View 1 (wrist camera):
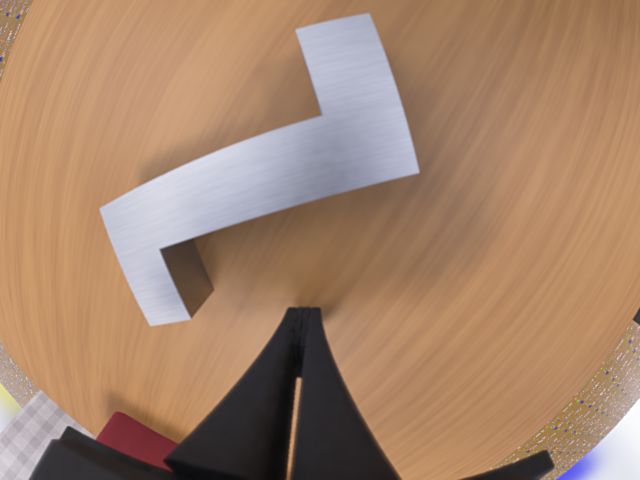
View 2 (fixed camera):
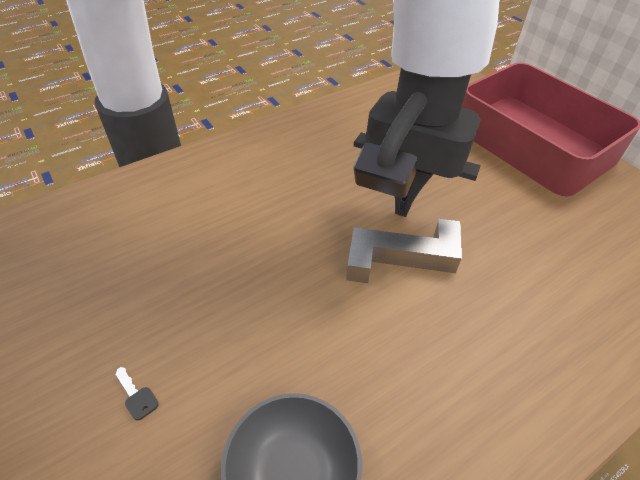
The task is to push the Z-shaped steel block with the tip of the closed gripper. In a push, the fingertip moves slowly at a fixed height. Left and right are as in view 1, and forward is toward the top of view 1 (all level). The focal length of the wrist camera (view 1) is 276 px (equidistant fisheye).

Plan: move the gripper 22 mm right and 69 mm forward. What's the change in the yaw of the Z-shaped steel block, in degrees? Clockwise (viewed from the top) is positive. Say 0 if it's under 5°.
-19
